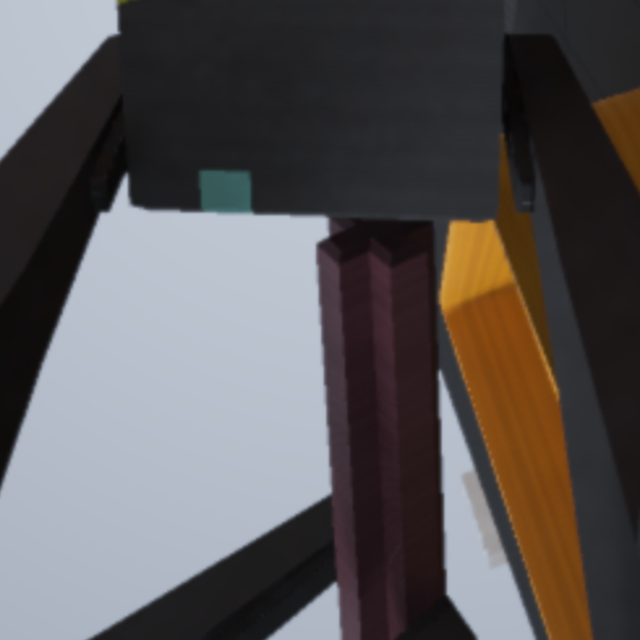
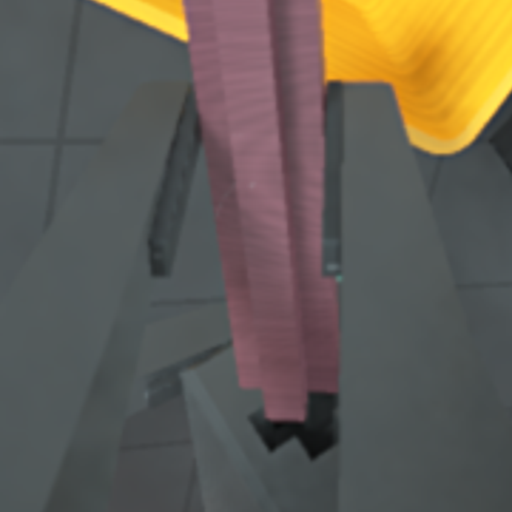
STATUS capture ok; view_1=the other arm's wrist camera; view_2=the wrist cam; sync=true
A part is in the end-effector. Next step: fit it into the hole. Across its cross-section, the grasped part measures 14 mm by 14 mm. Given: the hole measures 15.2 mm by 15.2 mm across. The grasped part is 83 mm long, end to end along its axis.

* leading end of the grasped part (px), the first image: (375, 225)
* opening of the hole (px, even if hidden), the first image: (364, 168)
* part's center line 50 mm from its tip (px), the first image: (391, 560)
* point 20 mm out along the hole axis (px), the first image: (365, 312)
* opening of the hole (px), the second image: (302, 405)
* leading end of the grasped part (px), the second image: (291, 375)
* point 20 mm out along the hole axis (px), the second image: (298, 330)
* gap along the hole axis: 7.2 mm
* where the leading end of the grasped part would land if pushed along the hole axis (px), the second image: (292, 401)
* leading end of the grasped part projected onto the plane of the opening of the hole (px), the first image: (375, 172)
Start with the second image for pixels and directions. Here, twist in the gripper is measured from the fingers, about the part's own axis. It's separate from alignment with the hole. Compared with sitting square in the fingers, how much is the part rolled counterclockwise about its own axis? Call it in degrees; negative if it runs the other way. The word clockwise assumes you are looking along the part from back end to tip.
-4
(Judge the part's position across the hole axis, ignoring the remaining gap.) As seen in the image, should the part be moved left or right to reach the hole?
Right
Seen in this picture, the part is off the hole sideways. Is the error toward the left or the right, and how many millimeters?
Toward the left, 1.4 mm
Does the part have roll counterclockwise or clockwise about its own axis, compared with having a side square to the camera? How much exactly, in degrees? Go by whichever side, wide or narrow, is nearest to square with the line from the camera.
clockwise, 12 degrees
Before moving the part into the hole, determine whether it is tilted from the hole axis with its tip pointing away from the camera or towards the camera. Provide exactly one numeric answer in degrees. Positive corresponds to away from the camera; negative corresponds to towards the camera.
-2
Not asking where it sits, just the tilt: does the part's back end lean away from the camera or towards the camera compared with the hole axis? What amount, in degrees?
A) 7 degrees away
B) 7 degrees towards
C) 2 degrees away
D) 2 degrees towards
C
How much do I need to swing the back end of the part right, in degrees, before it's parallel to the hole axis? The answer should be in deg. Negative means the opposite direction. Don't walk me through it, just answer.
+1
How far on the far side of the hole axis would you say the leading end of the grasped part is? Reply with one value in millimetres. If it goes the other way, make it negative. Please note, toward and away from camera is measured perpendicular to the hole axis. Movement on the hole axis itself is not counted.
+0.8
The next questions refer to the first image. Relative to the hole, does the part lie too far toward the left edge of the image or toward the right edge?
It lies too far toward the right edge.
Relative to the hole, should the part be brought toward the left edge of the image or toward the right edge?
It should be brought toward the left edge.
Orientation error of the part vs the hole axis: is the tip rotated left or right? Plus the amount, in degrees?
left, 3 degrees
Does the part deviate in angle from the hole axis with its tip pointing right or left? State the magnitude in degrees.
left, 3 degrees
